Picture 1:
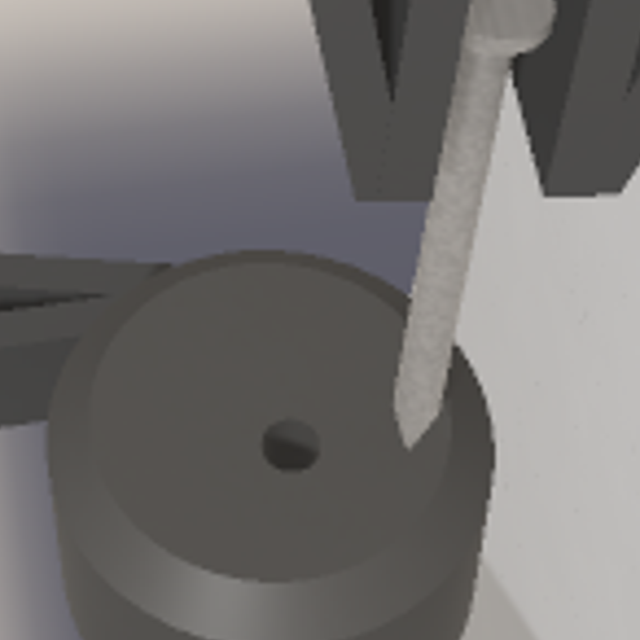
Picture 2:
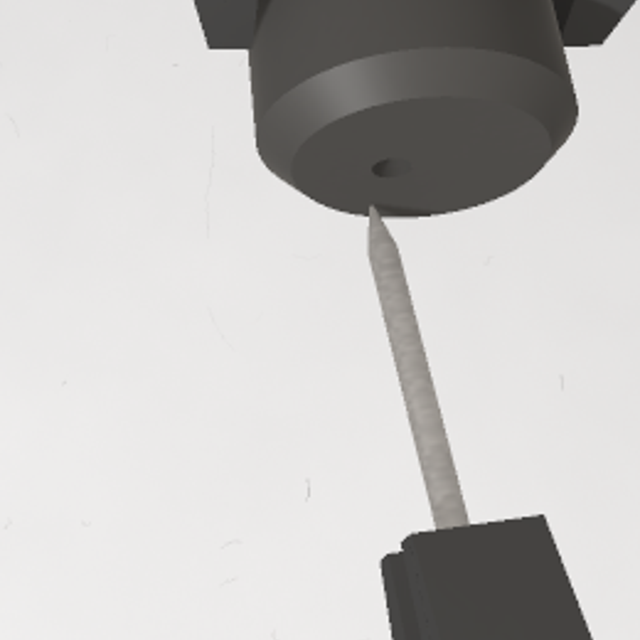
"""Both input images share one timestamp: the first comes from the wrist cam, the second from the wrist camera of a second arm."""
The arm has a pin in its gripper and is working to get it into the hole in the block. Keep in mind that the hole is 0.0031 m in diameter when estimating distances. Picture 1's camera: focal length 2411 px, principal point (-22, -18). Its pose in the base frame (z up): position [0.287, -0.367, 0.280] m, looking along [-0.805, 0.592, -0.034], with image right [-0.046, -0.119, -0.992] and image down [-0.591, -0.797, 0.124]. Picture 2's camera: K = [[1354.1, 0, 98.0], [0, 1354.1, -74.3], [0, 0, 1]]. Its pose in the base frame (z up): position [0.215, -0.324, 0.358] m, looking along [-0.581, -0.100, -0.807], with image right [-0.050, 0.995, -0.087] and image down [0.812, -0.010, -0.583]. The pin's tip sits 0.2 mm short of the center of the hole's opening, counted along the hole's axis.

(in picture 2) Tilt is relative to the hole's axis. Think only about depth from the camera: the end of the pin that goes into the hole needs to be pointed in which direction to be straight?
Away from the camera
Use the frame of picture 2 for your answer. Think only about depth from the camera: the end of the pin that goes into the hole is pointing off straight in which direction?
Toward the camera
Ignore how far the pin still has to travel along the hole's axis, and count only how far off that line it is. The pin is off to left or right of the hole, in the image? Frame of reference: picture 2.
Left
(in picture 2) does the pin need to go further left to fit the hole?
no
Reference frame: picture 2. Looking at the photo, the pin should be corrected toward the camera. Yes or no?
Yes
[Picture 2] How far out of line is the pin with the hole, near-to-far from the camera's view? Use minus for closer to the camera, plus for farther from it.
+6 mm
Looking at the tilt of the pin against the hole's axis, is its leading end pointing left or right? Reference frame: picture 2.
Left
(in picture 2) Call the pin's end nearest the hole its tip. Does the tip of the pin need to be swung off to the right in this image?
Yes.
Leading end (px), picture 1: (408, 446)
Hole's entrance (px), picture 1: (291, 445)
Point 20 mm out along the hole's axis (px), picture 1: (297, 237)
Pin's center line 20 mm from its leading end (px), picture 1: (457, 192)
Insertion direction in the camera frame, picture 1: [0.09, 0.63, 0.77]
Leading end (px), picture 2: (371, 206)
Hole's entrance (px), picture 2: (392, 168)
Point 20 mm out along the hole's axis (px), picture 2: (433, 437)
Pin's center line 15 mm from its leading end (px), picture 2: (420, 399)
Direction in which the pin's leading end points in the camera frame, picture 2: [-0.13, -0.83, 0.54]
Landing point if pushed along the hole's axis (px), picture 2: (371, 204)
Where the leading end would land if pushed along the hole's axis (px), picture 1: (408, 447)
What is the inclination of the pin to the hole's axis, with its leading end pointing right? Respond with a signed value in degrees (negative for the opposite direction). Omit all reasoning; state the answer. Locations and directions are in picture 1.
-3
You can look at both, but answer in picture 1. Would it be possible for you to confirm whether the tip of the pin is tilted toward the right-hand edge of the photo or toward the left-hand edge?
It is tilted toward the left-hand edge.
